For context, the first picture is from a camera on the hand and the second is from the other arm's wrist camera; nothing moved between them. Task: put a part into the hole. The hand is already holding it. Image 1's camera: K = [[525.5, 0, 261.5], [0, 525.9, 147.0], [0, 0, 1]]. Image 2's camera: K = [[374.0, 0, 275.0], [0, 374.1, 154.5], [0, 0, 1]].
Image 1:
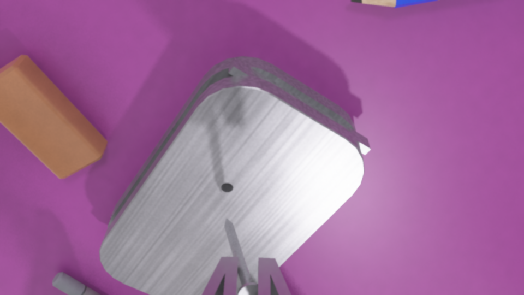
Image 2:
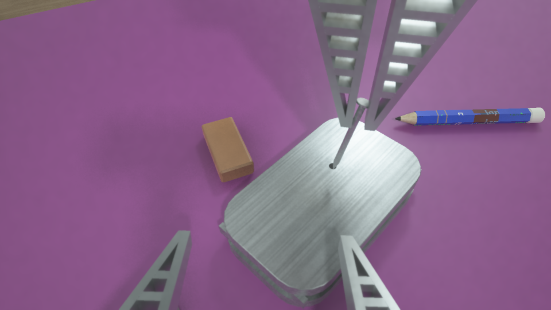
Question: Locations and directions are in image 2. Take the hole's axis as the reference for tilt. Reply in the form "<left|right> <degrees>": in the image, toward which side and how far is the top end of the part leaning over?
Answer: right 12
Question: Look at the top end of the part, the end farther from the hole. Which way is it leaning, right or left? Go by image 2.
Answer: Right
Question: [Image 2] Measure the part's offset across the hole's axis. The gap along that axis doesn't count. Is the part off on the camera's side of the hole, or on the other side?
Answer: the camera's side
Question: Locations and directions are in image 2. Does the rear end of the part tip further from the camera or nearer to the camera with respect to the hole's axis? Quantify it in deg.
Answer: Further, 12 degrees
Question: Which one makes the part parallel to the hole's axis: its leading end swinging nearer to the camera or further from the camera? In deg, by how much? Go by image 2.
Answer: Further, 12 degrees
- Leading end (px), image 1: (226, 218)
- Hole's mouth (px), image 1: (227, 187)
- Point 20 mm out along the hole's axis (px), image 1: (223, 226)
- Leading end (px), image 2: (333, 168)
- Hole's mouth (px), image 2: (332, 166)
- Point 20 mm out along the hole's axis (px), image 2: (336, 141)
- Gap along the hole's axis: 7.6 mm
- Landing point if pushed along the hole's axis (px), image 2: (331, 177)
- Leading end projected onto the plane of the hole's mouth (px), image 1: (227, 204)
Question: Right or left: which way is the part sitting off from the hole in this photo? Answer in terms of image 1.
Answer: right
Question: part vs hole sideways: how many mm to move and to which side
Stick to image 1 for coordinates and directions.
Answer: 0.8 mm, left
